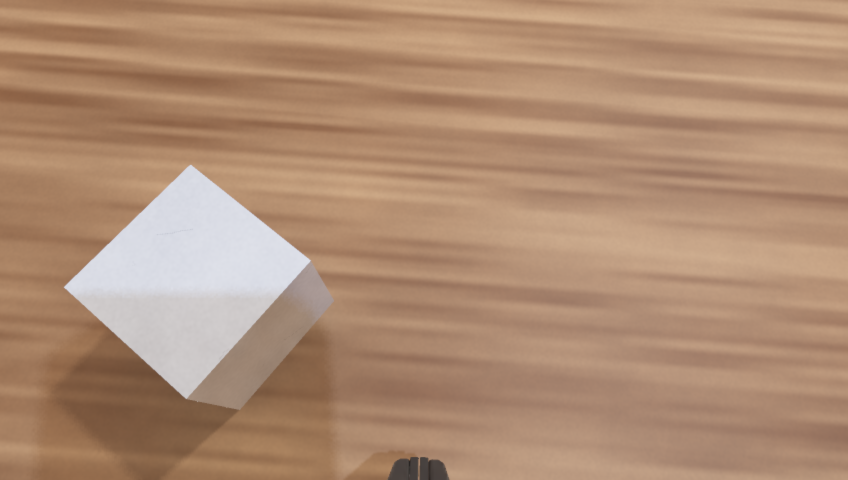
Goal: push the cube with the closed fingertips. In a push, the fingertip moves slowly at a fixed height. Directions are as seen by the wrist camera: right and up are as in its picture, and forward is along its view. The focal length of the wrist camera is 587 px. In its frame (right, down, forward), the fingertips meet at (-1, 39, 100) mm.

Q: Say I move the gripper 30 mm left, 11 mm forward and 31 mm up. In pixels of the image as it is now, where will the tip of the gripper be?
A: (260, 280)

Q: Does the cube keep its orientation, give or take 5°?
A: No

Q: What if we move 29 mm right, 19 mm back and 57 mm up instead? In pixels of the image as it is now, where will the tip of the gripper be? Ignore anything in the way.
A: (629, 111)
